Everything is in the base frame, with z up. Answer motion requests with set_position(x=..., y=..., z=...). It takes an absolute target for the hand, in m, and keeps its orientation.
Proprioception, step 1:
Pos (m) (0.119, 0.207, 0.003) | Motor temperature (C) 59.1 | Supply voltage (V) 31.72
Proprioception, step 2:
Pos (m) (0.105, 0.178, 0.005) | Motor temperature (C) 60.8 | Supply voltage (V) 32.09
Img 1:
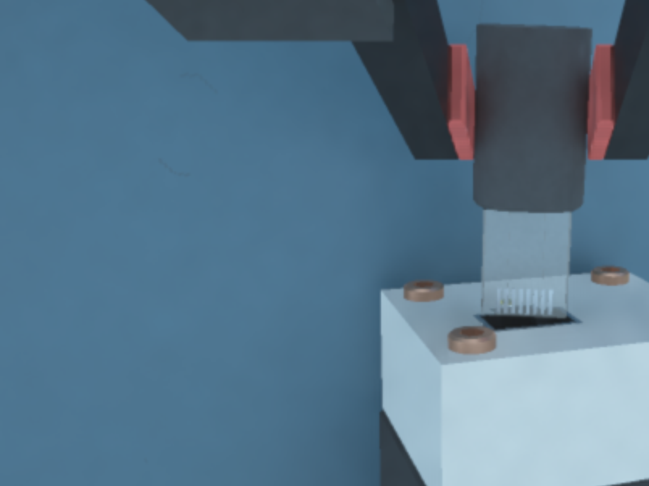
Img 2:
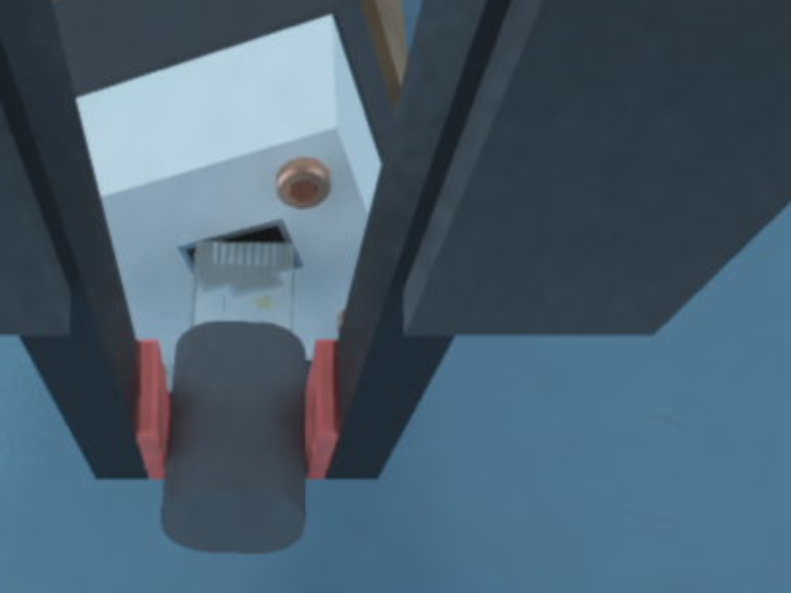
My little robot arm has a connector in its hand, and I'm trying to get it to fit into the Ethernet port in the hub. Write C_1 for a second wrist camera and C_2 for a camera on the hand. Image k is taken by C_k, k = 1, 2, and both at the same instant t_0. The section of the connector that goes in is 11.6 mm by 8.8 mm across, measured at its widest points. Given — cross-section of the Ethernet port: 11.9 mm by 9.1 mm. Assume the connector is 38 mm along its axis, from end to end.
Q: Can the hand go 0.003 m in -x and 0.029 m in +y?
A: set_position(x=0.102, y=0.207, z=0.005)

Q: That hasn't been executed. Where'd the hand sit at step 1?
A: (0.119, 0.207, 0.003)
